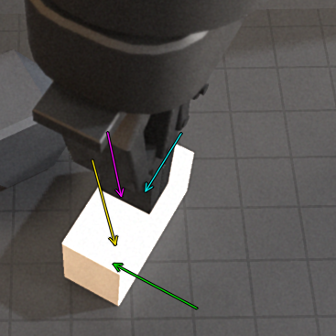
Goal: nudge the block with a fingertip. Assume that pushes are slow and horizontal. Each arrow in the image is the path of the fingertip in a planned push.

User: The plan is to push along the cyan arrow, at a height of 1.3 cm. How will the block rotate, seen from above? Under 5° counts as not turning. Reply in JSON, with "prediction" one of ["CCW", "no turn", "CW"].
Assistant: {"prediction": "no turn"}

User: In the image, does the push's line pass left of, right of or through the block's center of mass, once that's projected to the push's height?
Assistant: Through it

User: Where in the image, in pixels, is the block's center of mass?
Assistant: (128, 215)
